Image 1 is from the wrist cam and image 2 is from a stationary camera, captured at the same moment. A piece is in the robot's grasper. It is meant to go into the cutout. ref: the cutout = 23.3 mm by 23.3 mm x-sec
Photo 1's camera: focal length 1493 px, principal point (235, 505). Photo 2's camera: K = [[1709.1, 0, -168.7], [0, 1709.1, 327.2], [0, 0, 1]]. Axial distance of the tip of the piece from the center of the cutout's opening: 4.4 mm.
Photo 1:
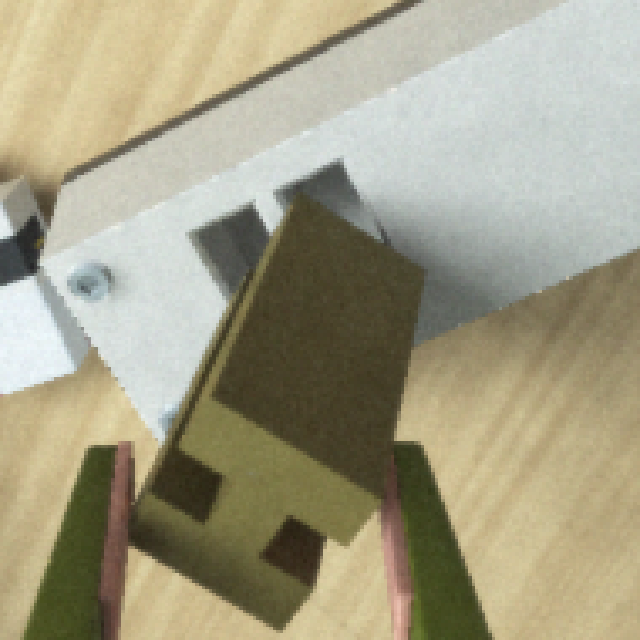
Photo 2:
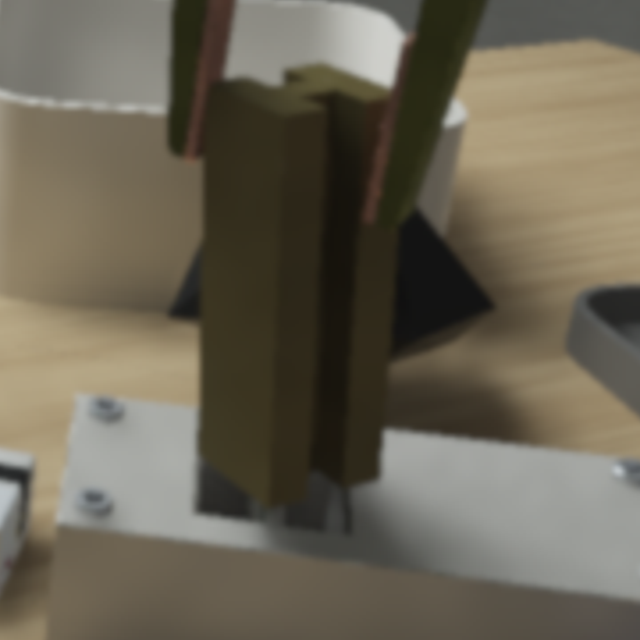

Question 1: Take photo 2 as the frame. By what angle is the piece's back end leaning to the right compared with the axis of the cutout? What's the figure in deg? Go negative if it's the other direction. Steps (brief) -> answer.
Tip at (287, 466)
50 mm back along its center line: (300, 176)
If it were straight, that would be at (335, 197)
The difference has a component of 39.1 px to the left
At about 6.89 px/mm, that's 39.1 / 6.89 = 5.7 mm
Its back end leans asin(5.7 / 50) = 7° that way, so its tip points to the right
Final answer: -7

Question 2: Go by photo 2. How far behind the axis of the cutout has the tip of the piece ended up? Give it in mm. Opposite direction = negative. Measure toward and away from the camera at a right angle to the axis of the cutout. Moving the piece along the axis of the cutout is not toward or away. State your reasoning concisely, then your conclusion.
Photo 2: tip at (287, 466), cutout at (271, 477)
Photo 1: tip at (324, 289), cutout at (304, 267)
Let g be the gap along the axis, d the offset away from photo 2's camera, and s the offset to the right in photo 2
s ≈ 2.2 mm
In photo 2 it looks 2.2 mm out along the axis: 0.81 g + 0.59 d = 2.2
In photo 1 it looks 3.2 mm out along the axis: 0.45 g - 0.85 d - 0.29 s = 3.2
Solving: g = 4.3 mm, d = -2.2 mm
Final answer: -2.2

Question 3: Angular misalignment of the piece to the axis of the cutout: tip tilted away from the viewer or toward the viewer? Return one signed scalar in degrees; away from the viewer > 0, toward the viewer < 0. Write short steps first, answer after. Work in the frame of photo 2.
Tip at (287, 466)
50 mm back along its center line: (300, 176)
If it were straight, that would be at (335, 197)
The difference has a component of 20.2 px away from the viewer
At about 3.04 px/mm, that's 20.2 / 3.04 = 6.6 mm
Its back end leans asin(6.6 / 50) = 8° that way, so its tip points toward the viewer
Final answer: -8

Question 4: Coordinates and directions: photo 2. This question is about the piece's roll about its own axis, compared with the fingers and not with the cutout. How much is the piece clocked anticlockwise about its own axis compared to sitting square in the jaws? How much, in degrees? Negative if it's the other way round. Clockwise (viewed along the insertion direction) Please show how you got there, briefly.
Across its tip, its midline runs from (231, 480) to (341, 452)
Square in the fingers, that would run from (257, 493) to (314, 441)
So it's rolled about 31° clockwise
Final answer: -31

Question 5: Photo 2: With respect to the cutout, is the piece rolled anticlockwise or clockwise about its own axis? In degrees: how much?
Anticlockwise, 33 degrees

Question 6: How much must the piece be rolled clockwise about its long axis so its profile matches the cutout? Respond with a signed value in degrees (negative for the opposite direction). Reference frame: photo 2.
+33
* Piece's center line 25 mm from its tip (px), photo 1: (299, 363)
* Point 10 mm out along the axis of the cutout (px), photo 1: (305, 299)
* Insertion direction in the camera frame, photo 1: [0.02, -0.58, 0.81]
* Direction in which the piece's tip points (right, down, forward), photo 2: [0.07, 0.92, 0.40]
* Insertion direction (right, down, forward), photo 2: [0.00, 0.84, 0.54]
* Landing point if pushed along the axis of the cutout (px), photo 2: (283, 487)
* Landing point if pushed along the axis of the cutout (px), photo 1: (323, 275)

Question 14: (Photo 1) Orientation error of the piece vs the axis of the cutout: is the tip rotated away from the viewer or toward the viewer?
Away

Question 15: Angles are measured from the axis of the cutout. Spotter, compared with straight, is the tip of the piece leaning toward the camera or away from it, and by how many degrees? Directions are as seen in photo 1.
Away from the camera, 5°
